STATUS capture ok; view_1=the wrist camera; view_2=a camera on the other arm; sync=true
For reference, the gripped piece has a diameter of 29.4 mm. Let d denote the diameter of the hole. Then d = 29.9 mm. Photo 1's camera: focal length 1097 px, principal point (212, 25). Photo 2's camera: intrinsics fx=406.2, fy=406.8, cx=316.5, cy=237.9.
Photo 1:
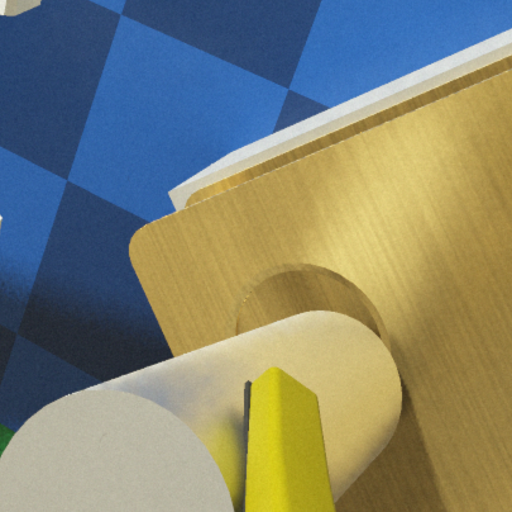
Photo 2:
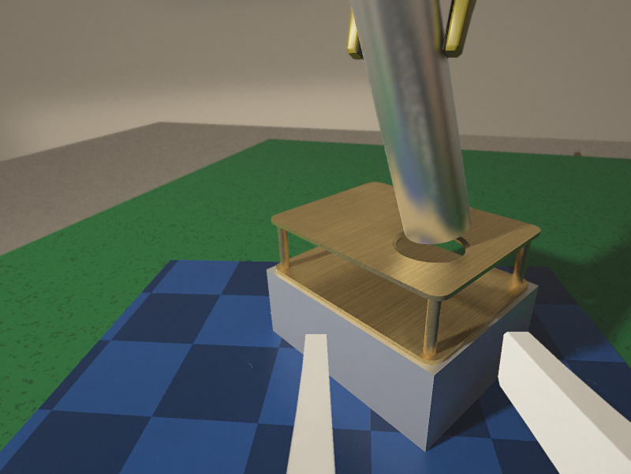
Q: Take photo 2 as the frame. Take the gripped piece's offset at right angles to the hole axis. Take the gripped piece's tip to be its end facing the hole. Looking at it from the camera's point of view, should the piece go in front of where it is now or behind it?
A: front

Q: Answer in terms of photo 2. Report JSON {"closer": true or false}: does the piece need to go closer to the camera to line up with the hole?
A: {"closer": true}

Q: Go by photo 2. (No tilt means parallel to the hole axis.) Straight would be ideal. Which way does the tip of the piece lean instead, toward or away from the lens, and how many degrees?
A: Away from the lens, 7.0°

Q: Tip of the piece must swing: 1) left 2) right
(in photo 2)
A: 1

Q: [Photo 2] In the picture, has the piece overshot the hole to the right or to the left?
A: It has overshot to the right.
